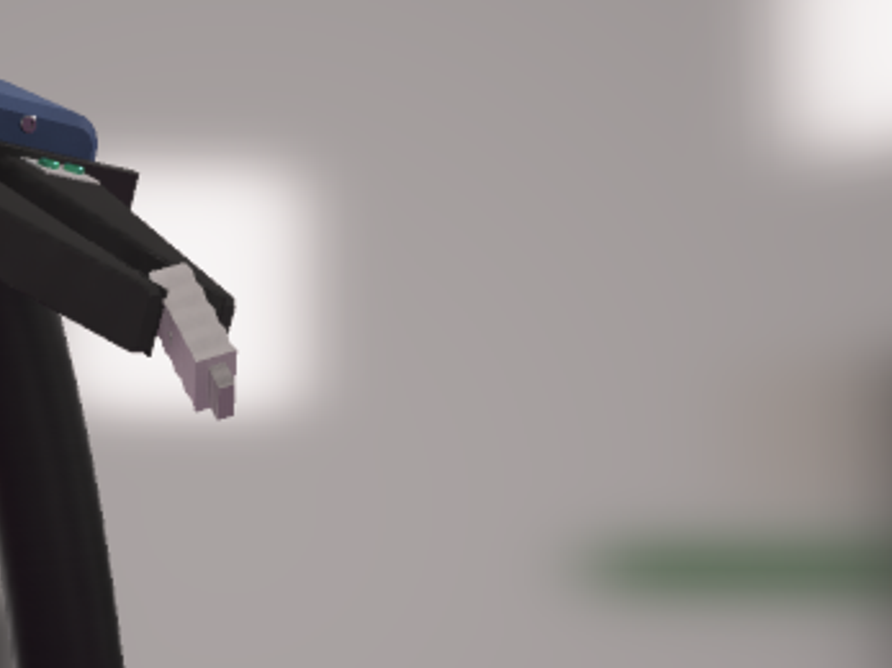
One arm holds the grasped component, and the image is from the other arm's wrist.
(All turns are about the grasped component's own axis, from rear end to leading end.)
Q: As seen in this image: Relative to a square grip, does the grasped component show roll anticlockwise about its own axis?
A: yes
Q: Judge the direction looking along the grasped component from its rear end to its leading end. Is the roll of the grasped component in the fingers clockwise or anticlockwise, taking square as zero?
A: clockwise
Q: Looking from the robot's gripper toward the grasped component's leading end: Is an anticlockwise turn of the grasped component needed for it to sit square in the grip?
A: yes
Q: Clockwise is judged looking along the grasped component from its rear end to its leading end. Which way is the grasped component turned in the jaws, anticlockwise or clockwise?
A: clockwise
